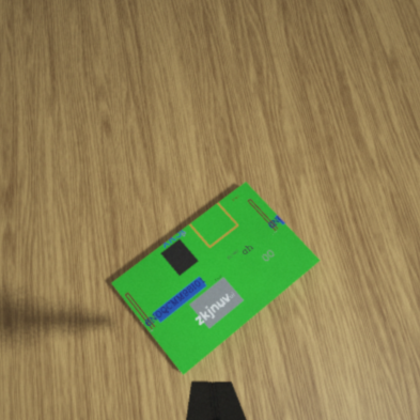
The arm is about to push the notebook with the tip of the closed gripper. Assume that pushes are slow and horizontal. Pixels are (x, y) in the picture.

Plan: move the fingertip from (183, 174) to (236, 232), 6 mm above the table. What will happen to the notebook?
It slides, and turns clockwise by about 20° (seen from above).
